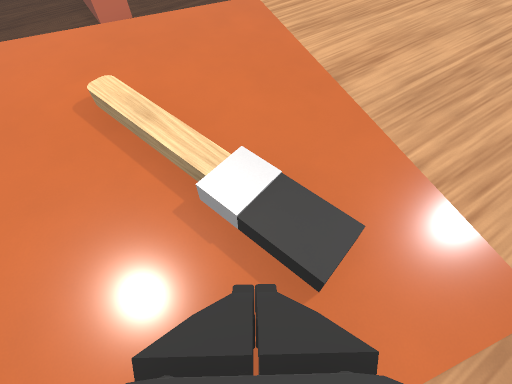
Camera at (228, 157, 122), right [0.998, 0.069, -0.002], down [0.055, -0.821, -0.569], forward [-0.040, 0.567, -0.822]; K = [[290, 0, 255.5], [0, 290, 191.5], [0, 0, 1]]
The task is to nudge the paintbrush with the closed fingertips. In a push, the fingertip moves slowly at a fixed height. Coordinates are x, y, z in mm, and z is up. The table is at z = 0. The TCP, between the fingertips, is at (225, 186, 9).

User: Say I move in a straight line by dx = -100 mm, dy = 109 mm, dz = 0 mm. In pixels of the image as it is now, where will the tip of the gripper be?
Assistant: (103, 101)

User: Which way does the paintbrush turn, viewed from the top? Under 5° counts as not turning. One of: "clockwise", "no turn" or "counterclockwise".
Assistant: no turn
